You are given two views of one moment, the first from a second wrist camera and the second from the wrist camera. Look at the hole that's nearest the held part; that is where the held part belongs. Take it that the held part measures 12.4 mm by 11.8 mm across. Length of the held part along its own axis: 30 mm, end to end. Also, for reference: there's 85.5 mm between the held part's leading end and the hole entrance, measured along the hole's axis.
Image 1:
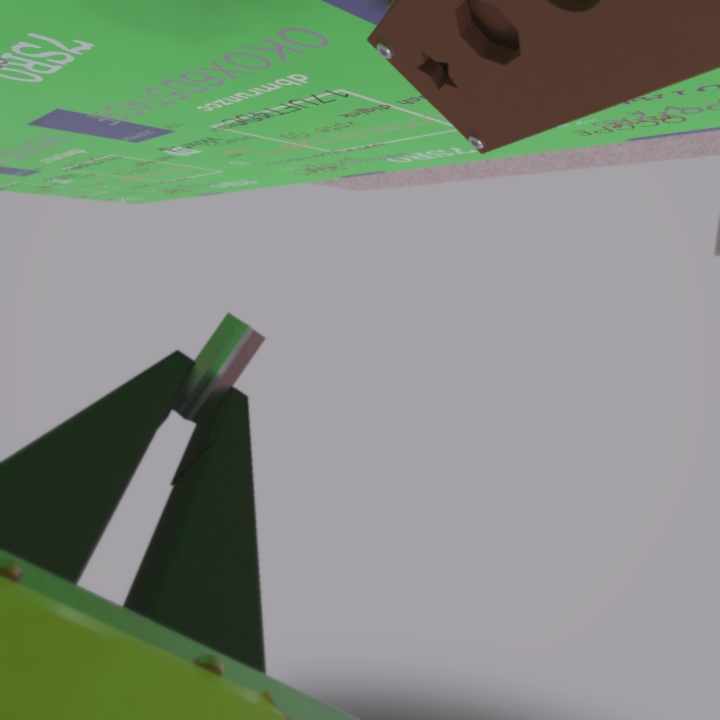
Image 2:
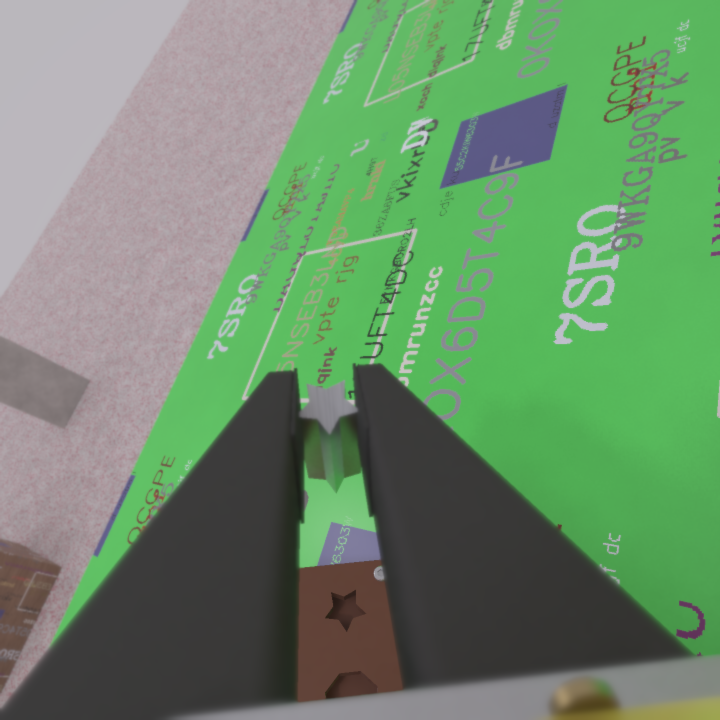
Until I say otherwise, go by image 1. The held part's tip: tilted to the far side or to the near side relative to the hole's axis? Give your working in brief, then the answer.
If it were straight, the held part would be seen about 92° from end-on
It's seen about 87° from end-on
Its back end leans 92 - 87 = 5° to the near side, so its tip points to the far side
=> Far side
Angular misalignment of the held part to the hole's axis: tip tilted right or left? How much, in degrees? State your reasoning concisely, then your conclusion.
Tip at [246, 325]
20 mm back along its center line: [204, 385]
If it were straight, that would be at [202, 383]
The difference has a component of 2.1 px right
At about 3.73 px/mm, that's 2.1 / 3.73 = 0.6 mm
Its back end leans asin(0.6 / 20) = 2° that way, so its tip points left
=> 2° left
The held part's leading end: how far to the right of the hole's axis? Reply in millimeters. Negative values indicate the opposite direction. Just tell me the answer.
-0.8
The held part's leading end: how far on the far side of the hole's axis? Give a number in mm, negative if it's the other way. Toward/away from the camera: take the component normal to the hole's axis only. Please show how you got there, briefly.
Image 1: tip at [246, 325], hole at [436, 72]
Image 2: tip at [334, 467], hole at [344, 608]
Let g be the gap along the axis, d the offset away from image 1's camera, and s the offset to the right in image 1
s ≈ -0.8 mm
In image 1 it looks 78.8 mm out along the axis: 0.89 g + 0.46 d = 78.8
In image 2 it looks 30.6 mm out along the axis: 0.29 g + 0.95 d - 0.14 s = 30.6
Solving: g = 85.4 mm, d = 6.0 mm
=> 6.0
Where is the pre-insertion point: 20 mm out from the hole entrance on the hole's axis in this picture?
[393, 131]
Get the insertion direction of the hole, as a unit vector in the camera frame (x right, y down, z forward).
[0.59, -0.81, 0.03]
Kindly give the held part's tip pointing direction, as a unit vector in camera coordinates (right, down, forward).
[0.55, -0.83, 0.12]
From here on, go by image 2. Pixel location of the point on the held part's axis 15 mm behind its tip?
[331, 438]
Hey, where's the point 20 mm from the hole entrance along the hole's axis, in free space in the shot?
[343, 589]
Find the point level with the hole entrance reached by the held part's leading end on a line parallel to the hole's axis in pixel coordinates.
[343, 589]
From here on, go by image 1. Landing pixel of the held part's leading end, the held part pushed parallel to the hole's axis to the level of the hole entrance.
[427, 79]
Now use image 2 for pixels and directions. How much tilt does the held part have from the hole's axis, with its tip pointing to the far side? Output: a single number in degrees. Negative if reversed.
6
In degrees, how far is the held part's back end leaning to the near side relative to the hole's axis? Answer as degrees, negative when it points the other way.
6
